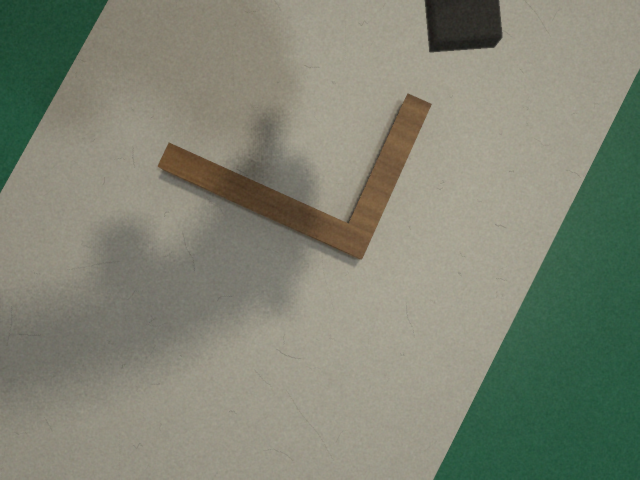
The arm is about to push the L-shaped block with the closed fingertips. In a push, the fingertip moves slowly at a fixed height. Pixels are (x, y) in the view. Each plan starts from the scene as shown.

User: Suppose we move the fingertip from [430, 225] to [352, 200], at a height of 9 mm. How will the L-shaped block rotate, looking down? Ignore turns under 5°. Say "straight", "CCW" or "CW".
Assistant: straight

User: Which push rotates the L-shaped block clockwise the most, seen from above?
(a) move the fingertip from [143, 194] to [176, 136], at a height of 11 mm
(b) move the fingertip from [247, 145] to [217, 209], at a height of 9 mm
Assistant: (a)
